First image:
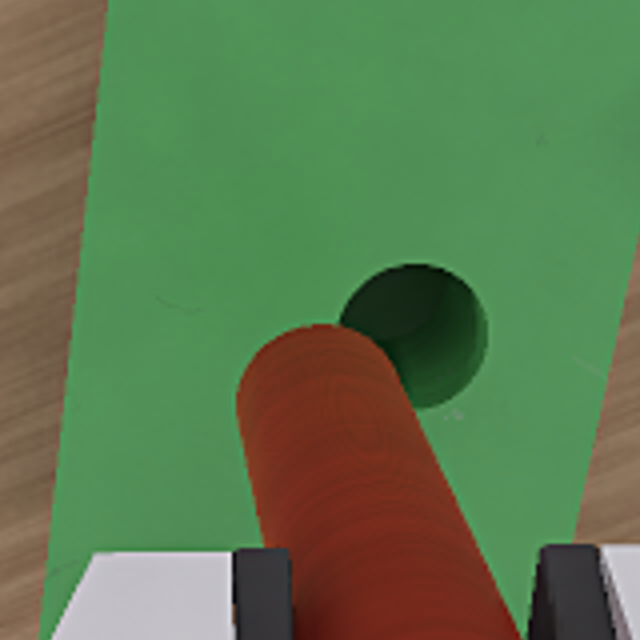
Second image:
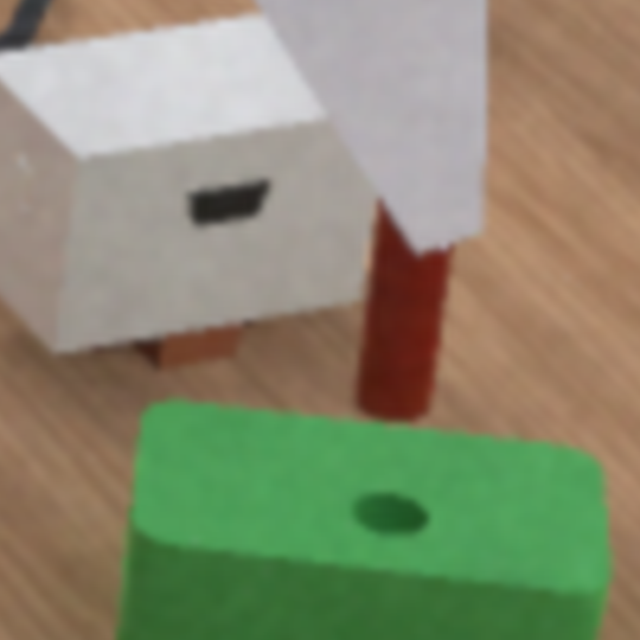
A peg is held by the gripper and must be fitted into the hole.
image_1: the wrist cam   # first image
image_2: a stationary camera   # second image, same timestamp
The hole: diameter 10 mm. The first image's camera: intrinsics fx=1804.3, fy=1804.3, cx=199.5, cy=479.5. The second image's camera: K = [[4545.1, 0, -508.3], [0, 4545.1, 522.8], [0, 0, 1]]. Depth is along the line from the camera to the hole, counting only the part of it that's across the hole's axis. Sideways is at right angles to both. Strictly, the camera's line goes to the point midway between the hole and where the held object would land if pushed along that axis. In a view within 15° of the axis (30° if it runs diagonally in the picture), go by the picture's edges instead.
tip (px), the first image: [318, 403]
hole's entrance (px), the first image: [412, 338]
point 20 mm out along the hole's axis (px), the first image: [458, 436]
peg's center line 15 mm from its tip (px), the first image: [351, 503]
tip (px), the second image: [392, 401]
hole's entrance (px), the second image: [390, 514]
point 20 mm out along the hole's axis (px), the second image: [413, 378]
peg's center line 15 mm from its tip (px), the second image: [406, 300]
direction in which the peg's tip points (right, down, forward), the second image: [0.00, 0.82, 0.57]
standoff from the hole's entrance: 12.3 mm
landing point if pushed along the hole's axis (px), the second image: [379, 483]
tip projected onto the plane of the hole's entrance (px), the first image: [303, 346]
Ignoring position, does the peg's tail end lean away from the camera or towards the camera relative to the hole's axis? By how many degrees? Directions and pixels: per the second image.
3° towards
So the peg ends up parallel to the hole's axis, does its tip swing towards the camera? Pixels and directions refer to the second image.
yes
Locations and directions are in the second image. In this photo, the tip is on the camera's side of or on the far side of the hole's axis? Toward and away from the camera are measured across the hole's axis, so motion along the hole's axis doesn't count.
far side
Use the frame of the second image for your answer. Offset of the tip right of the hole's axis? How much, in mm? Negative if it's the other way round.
-2.0
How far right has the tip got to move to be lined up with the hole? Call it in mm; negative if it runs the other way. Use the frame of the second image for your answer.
2.0
